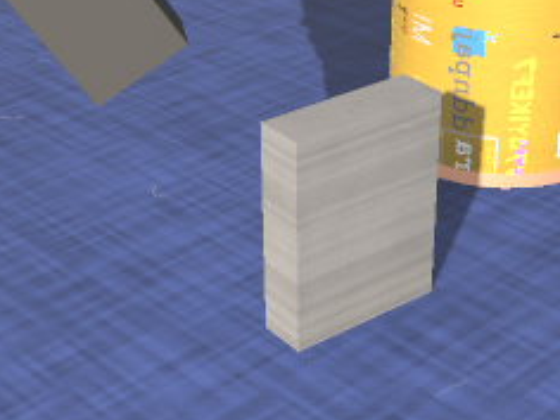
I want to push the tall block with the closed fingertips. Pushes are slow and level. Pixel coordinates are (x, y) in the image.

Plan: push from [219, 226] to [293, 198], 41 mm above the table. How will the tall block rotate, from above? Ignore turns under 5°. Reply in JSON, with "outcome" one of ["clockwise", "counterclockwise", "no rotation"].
{"outcome": "no rotation"}
